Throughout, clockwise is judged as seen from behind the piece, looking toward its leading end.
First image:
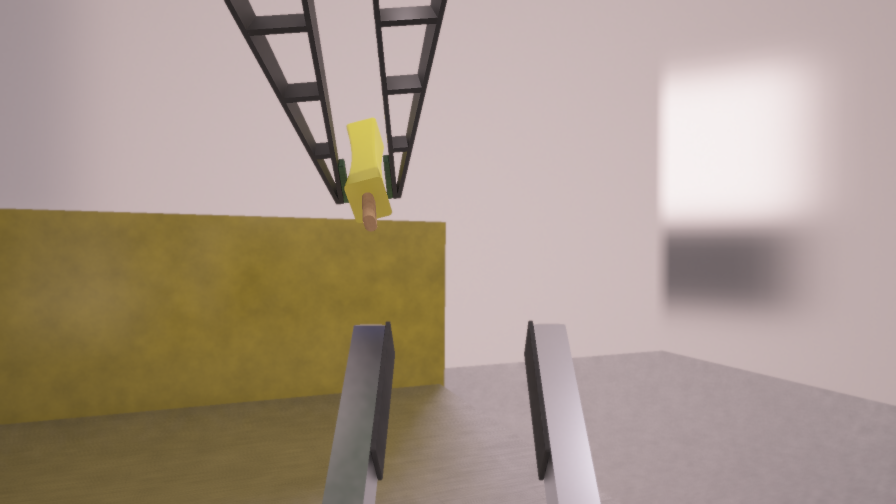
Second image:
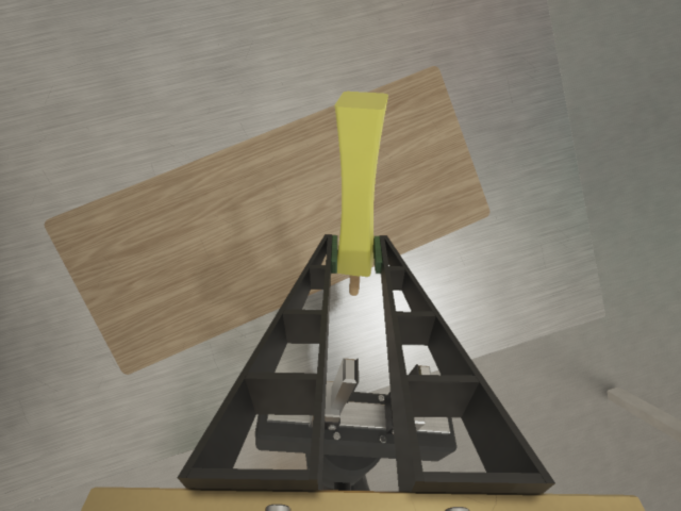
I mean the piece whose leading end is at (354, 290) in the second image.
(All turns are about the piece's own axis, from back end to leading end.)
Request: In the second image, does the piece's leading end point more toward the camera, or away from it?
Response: away
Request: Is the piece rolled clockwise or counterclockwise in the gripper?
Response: clockwise
